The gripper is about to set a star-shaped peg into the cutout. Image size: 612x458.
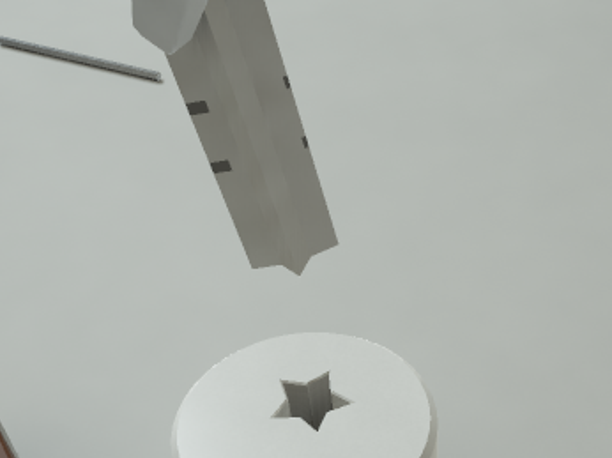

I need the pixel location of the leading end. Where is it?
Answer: [293, 248]
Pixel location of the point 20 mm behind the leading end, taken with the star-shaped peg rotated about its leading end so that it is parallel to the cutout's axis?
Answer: [279, 147]
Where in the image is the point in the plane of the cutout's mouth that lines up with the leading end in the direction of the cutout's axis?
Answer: [315, 393]
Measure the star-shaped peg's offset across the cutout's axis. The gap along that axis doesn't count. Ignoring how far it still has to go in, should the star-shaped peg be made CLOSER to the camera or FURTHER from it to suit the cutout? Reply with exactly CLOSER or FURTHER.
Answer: CLOSER
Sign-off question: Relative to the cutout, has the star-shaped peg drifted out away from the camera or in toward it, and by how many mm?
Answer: Out away from the camera, 1.8 mm
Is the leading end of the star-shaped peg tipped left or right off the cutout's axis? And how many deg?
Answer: 9° right
